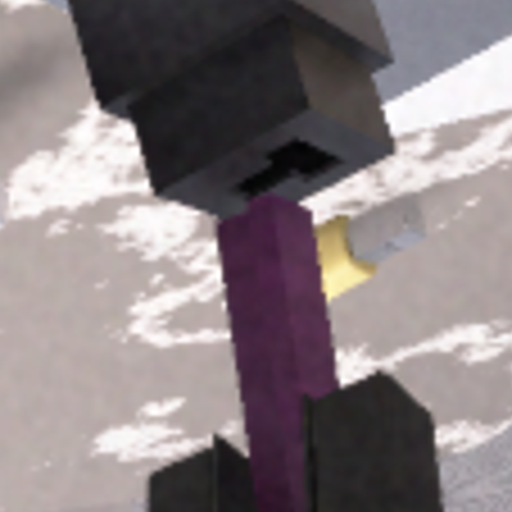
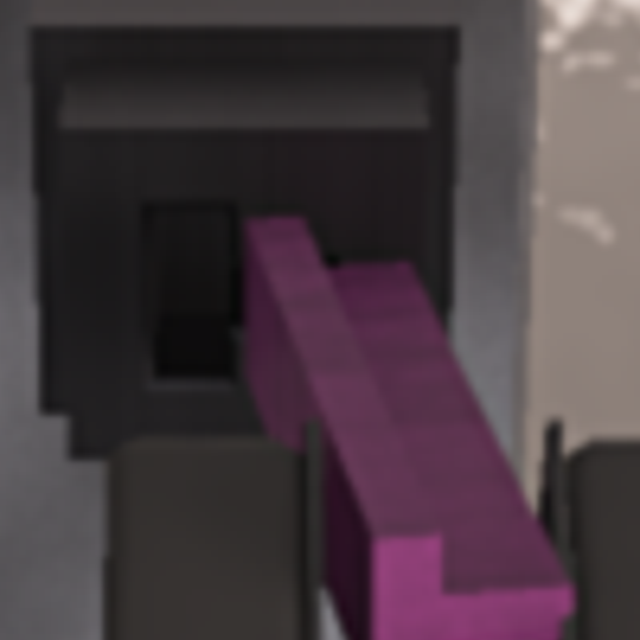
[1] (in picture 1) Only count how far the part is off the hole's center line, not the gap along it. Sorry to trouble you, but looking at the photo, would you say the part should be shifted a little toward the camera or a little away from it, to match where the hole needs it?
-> toward
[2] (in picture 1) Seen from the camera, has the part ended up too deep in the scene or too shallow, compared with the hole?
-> Too deep
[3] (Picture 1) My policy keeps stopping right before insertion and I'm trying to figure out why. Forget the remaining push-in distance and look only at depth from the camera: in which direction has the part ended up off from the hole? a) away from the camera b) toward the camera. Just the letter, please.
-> a
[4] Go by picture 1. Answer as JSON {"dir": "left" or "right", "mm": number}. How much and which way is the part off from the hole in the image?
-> {"dir": "left", "mm": 3}
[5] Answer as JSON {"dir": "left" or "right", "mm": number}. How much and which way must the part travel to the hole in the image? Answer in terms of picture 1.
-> {"dir": "right", "mm": 3}
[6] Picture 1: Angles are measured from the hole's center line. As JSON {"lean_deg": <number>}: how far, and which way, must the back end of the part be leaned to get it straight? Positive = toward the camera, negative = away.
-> {"lean_deg": 3}
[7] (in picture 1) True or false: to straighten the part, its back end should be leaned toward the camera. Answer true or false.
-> true
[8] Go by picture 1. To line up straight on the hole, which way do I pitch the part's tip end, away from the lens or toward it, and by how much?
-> Away from the lens, 3°
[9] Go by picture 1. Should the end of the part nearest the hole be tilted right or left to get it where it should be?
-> left
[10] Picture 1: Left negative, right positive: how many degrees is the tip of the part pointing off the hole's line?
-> 8°
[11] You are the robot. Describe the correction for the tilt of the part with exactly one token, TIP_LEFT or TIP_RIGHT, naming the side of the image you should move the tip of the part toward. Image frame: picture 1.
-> TIP_LEFT
